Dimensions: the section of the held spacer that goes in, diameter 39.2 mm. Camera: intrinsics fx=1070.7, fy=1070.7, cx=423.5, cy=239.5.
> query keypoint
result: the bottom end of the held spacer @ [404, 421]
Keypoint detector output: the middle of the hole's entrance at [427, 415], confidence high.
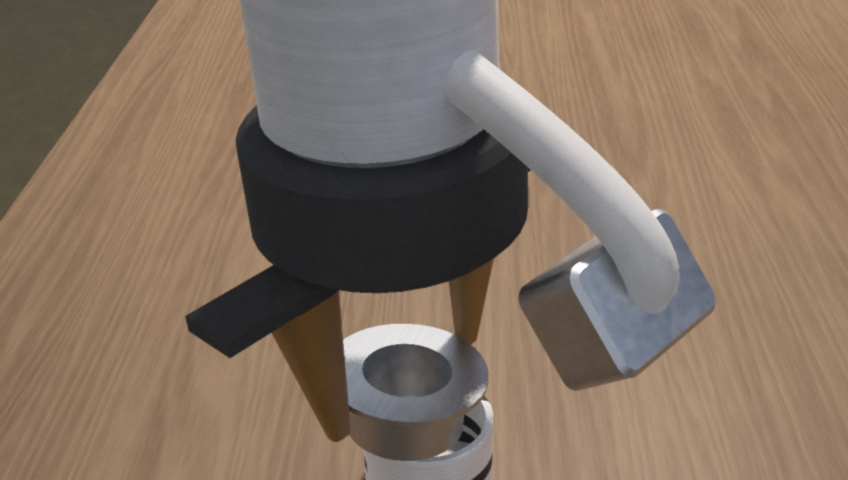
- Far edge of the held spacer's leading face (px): [402, 385]
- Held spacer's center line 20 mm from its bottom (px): [407, 373]
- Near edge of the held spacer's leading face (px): [405, 461]
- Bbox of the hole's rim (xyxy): [368, 378, 485, 457]
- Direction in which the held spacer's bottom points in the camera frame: [-0.05, 0.87, 0.49]
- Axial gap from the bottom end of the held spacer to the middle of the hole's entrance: 4 mm
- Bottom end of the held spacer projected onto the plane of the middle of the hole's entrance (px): [404, 431]
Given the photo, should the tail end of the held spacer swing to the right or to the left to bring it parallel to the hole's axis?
Left
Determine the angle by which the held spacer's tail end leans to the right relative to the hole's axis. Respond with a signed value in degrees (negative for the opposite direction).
4.9
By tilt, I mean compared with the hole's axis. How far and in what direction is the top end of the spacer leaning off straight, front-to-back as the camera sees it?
2.6° away from the camera
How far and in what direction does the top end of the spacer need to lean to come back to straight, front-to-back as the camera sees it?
2.6° toward the camera
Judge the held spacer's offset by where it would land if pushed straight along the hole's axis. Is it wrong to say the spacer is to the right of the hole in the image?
Yes
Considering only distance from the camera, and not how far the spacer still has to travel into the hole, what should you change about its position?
Move it farther from the camera
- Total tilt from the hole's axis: 5.6 deg
